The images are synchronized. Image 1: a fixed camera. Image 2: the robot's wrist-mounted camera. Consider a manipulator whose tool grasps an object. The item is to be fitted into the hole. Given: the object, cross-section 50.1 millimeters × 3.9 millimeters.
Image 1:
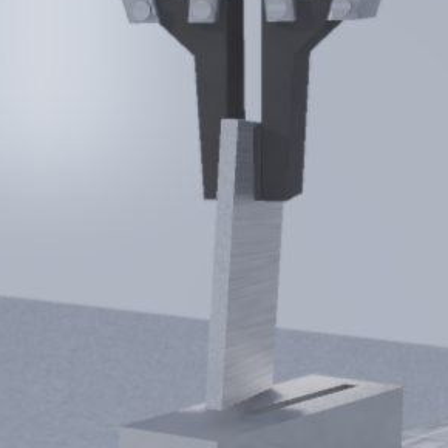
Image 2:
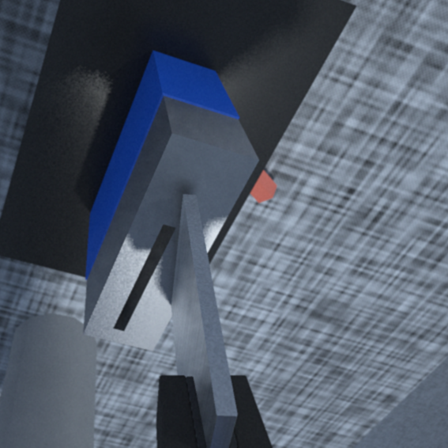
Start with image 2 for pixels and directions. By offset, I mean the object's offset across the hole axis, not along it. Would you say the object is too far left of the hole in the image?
No
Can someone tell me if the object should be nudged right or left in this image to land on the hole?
It should be nudged left.
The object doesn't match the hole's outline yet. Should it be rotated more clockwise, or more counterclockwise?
It should be rotated more clockwise.
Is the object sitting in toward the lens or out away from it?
in
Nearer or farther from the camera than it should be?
nearer
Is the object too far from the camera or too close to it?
Too close to the camera, by 11.5 mm.
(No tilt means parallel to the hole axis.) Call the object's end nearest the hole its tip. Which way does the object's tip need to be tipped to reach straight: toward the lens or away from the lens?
Away from the lens, by 3°.
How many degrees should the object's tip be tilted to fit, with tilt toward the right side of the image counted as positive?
-2°
